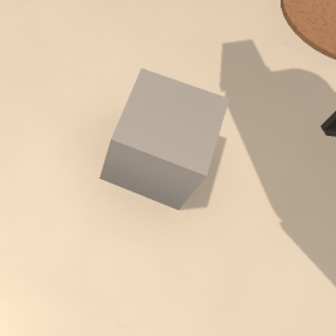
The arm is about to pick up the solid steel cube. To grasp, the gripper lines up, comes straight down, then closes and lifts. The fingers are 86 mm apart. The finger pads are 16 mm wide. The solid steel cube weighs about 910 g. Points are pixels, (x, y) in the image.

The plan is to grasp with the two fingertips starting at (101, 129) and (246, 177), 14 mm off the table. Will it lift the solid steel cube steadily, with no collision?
Yes.
